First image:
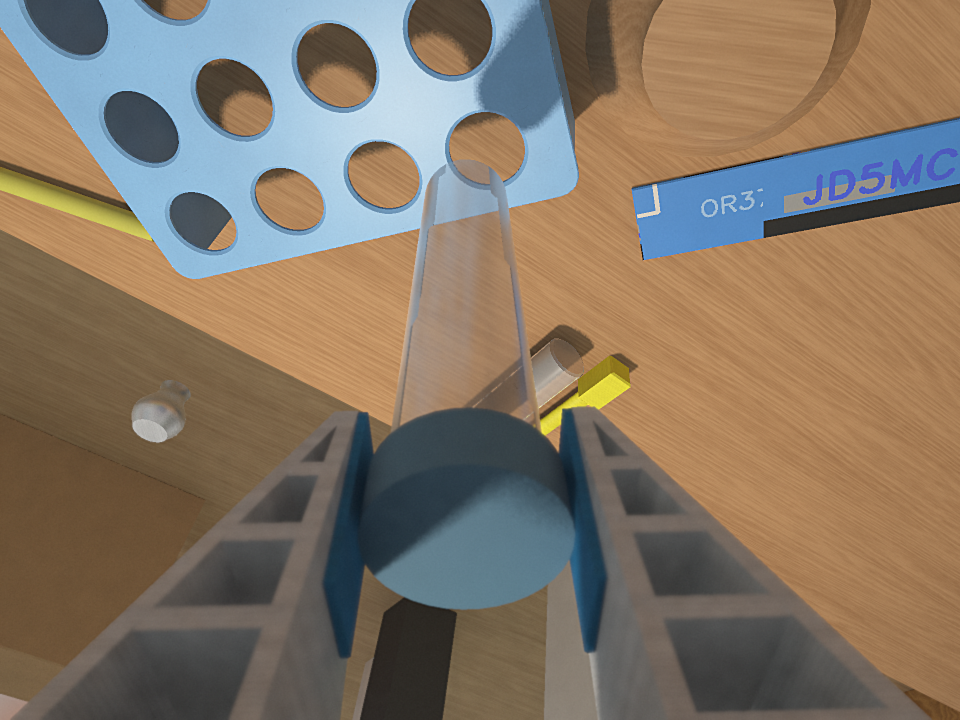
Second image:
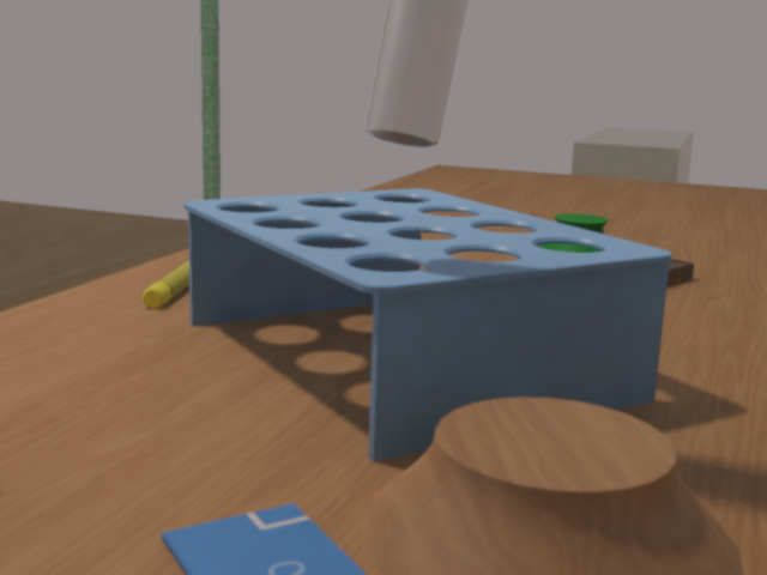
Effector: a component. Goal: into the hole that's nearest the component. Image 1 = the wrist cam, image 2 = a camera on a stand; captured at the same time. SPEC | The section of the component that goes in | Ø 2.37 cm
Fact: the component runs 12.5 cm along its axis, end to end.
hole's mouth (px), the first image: (486, 151)
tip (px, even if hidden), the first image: (465, 199)
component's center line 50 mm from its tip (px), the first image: (466, 279)
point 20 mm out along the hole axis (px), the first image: (480, 178)
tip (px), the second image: (401, 138)
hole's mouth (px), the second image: (388, 262)
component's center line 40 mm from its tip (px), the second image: (426, 9)
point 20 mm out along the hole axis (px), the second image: (390, 201)
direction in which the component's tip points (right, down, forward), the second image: [-0.19, 0.93, 0.32]
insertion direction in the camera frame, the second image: [-0.03, 0.97, 0.24]
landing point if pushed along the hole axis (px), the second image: (396, 260)
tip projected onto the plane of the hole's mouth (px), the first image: (480, 141)

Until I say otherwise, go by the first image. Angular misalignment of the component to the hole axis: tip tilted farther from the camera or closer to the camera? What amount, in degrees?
farther, 8.9°

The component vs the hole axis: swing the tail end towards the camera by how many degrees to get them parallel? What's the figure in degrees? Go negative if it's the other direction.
-8.9

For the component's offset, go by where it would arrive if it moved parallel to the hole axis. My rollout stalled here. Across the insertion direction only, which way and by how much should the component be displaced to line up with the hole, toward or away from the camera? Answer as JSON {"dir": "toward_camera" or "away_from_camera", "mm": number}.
{"dir": "away_from_camera", "mm": 3}

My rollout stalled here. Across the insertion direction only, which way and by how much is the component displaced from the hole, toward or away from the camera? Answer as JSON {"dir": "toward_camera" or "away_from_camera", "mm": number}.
{"dir": "toward_camera", "mm": 3}

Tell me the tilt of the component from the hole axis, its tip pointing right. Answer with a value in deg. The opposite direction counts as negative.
-5.2

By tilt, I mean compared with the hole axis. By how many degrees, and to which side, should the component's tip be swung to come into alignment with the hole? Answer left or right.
5.2 degrees, right
